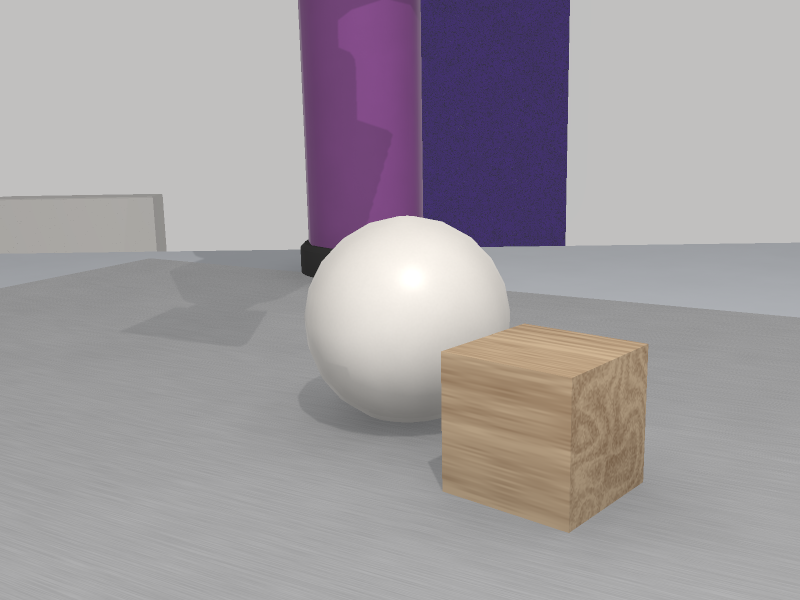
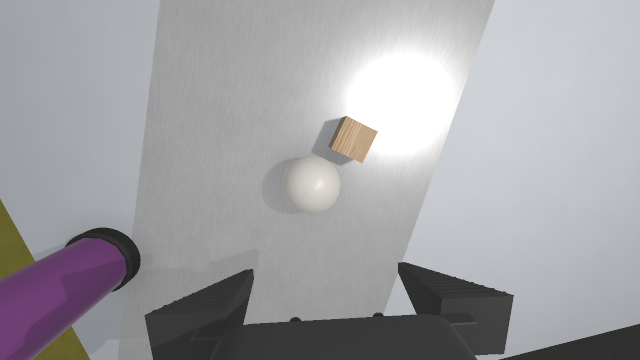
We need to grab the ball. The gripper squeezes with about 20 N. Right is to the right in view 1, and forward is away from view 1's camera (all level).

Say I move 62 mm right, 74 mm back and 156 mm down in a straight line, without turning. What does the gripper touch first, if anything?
Nothing
